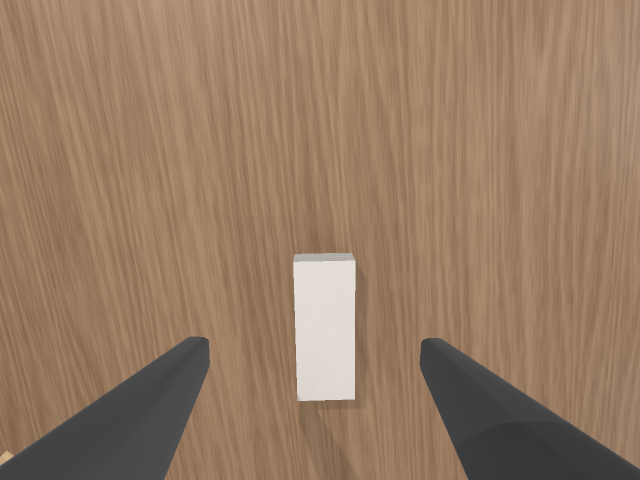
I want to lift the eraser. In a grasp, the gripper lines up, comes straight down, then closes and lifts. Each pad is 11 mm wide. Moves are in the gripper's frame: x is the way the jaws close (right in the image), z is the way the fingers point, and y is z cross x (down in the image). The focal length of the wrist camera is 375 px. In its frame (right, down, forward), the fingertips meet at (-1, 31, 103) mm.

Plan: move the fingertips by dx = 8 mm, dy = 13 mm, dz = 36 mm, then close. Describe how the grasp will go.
The fingers miss it, and close on air.
